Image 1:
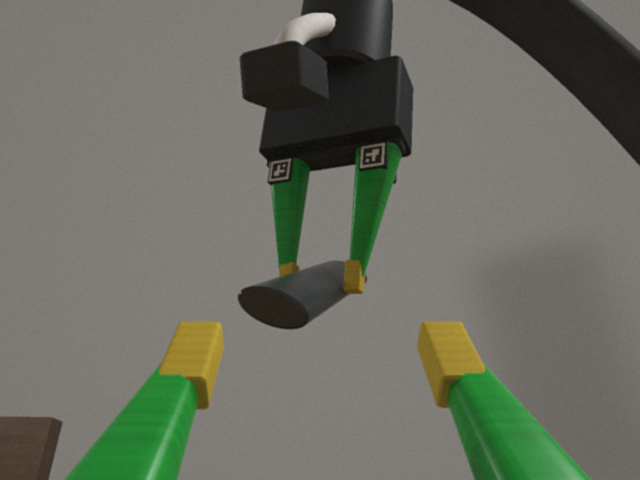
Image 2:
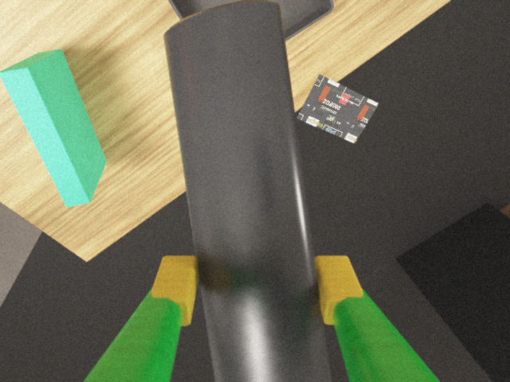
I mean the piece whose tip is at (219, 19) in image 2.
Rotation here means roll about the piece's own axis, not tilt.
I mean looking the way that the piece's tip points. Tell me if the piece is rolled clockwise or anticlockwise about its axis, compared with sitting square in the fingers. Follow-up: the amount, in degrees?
Anticlockwise, 20°
